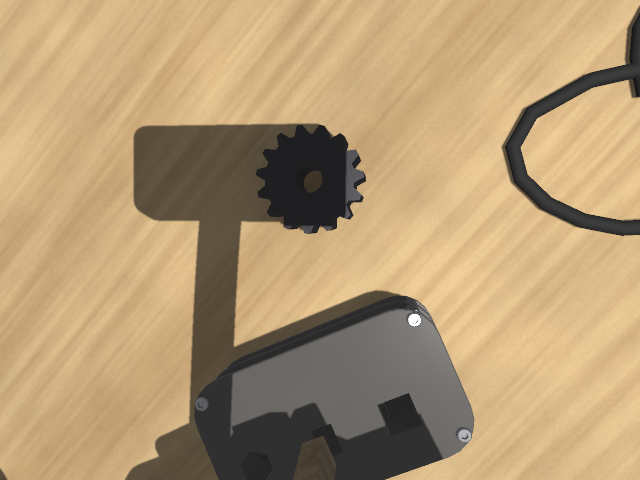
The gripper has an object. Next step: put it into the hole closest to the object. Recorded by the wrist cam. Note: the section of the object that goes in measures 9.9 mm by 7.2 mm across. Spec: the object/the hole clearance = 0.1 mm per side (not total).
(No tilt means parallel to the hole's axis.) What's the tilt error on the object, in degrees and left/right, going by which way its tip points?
3.2° left

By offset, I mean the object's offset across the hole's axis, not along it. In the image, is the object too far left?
Yes
